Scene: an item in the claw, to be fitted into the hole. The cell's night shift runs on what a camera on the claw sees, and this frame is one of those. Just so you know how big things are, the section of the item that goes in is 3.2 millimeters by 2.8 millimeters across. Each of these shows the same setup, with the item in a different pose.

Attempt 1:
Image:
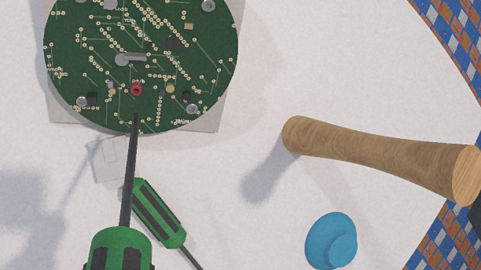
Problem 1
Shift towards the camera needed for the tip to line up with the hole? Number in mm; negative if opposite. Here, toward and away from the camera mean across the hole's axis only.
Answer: -6

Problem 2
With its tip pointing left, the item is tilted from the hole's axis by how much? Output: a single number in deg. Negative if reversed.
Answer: -2

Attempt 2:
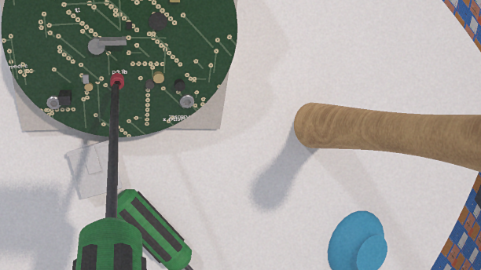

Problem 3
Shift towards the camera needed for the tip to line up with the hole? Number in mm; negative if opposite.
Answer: -1

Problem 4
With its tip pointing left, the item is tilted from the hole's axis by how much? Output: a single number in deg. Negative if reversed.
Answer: 0
